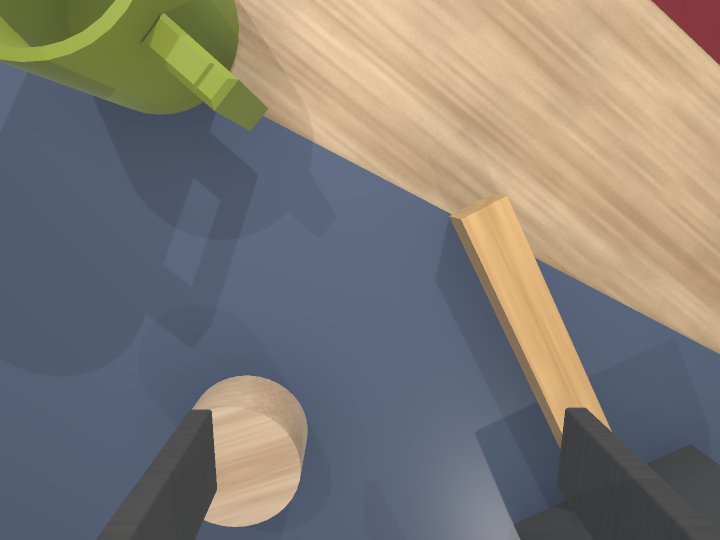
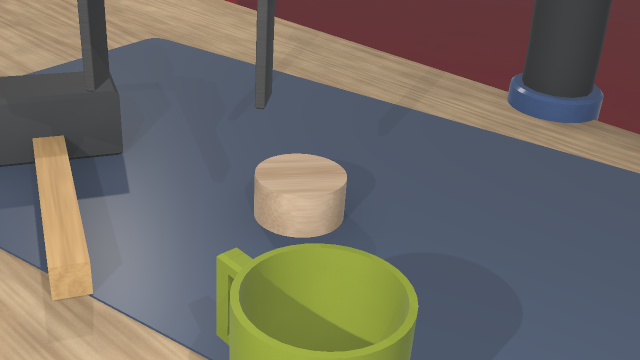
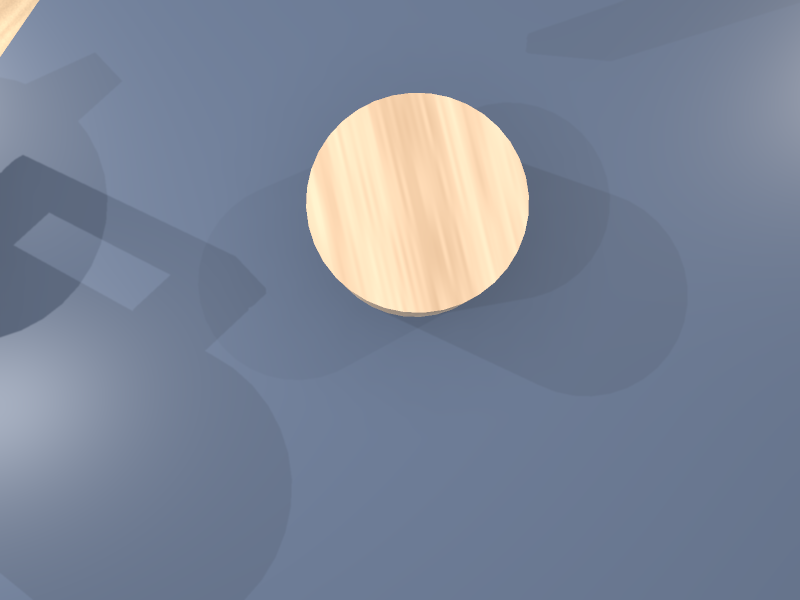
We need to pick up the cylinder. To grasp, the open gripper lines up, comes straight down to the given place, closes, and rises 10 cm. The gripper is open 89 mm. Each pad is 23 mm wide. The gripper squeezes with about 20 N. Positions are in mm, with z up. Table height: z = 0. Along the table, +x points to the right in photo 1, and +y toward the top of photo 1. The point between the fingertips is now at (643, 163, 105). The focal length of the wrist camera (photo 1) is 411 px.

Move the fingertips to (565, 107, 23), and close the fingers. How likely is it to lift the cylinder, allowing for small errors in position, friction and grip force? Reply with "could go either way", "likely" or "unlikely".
could go either way

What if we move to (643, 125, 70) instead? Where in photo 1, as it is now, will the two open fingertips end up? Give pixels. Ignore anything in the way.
(254, 481) and (500, 479)

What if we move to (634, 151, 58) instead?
(235, 399) and (470, 398)

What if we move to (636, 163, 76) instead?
(224, 393) and (495, 391)

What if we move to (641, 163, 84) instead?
(232, 405) and (518, 403)

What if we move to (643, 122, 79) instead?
(249, 507) and (509, 504)

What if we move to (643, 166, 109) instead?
(210, 447) and (566, 445)
